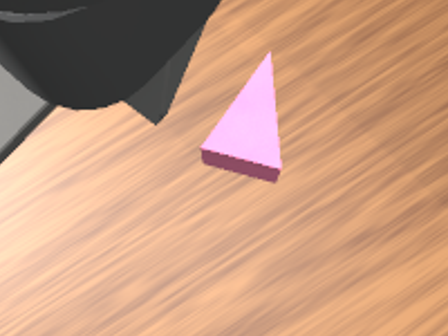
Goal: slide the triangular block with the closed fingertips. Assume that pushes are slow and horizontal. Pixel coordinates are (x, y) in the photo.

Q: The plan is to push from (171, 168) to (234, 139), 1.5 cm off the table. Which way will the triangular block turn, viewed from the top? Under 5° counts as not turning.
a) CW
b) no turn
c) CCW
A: b
